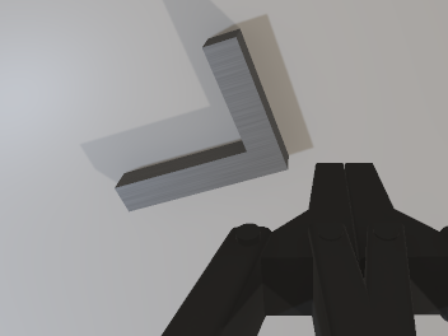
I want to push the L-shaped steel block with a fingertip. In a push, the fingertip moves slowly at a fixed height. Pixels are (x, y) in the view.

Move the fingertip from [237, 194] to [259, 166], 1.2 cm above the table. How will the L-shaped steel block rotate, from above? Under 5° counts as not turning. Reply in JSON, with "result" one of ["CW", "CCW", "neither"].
{"result": "CCW"}
